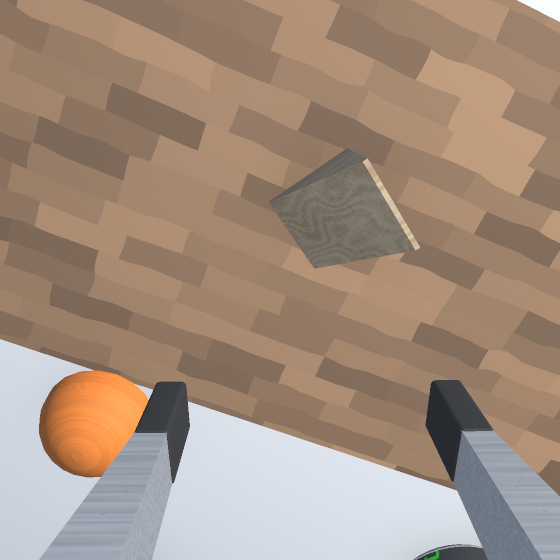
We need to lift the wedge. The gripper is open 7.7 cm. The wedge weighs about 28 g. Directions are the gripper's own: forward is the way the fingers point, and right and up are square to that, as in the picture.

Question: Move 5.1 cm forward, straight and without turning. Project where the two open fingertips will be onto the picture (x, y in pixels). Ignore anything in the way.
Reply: (210, 333) and (390, 332)

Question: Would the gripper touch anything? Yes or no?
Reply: No

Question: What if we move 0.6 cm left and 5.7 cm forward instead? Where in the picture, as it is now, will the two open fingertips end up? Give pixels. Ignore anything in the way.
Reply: (199, 326) and (373, 325)

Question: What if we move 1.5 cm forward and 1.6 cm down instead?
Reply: (199, 417) and (410, 415)

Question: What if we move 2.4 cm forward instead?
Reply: (201, 365) and (408, 363)

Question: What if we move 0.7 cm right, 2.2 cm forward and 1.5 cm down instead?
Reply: (221, 401) and (423, 400)

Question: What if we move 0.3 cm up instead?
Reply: (187, 397) and (428, 395)

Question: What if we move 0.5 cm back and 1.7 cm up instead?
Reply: (180, 369) and (439, 368)

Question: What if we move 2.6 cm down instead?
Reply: (194, 468) and (419, 467)

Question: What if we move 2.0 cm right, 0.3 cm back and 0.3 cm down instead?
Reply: (250, 419) and (493, 417)
